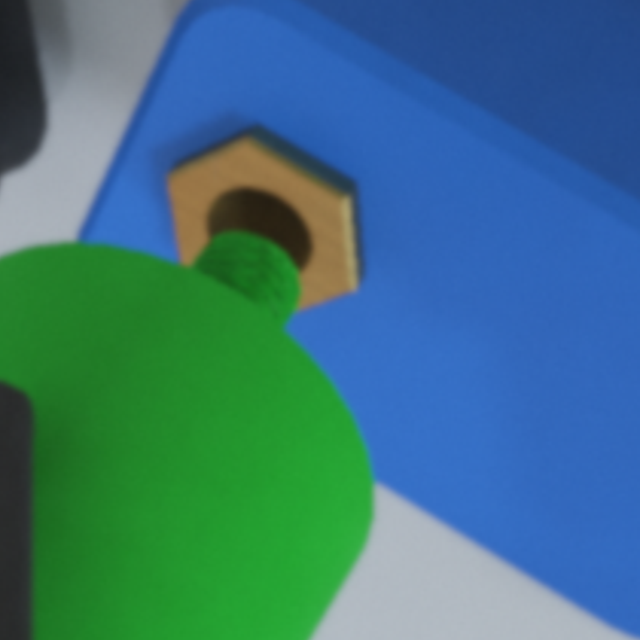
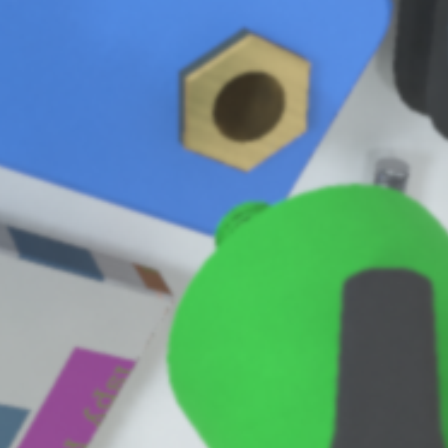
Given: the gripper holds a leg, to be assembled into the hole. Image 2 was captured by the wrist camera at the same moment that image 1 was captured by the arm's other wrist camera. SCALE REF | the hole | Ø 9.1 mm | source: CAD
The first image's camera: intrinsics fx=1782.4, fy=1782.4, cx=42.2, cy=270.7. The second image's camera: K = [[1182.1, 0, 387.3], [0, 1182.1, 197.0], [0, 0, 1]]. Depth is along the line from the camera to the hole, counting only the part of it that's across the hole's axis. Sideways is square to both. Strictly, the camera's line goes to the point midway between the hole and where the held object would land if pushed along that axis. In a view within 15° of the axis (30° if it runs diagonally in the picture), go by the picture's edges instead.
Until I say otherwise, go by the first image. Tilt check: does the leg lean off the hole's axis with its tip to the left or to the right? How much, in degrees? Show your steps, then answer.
Tip at (250, 276)
30 mm back along its center line: (58, 571)
If it were straight, that would be at (55, 567)
The difference has a component of 5.0 px to the right
At about 17.43 px/mm, that's 5.0 / 17.43 = 0.3 mm
Its tail end leans asin(0.3 / 30) = 1° that way, so its tip points to the left
So: Left, 1°
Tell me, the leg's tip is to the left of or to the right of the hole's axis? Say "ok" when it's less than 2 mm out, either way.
ok
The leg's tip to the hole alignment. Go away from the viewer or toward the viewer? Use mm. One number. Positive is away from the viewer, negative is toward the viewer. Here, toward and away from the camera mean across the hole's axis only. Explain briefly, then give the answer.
The first image: tip at (250, 276), hole at (258, 235)
The second image: tip at (247, 231), hole at (249, 107)
Let g be the gap along the axis, d the offset away from the first image's camera, and s the offset to the right in the first image
s ≈ 1.2 mm
In the first image it looks 2.7 mm out along the axis: 0.65 g + 0.76 d = 2.7
In the second image it looks -9.1 mm across the axis (right is positive): 0.95 d - 0.3 s = -9.1
Solving: g = 14.9 mm, d = -9.2 mm
So: 9.2
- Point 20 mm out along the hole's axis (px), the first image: (154, 387)
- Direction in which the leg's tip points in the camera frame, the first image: [0.45, -0.56, 0.69]
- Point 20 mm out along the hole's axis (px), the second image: (323, 188)
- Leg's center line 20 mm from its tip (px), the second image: (327, 335)
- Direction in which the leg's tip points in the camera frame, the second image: [-0.46, -0.46, 0.76]
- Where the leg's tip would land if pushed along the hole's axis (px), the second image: (199, 168)
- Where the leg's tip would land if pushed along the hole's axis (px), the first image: (323, 167)
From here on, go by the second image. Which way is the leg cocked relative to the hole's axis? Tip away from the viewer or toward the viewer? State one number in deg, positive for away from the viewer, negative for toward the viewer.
1
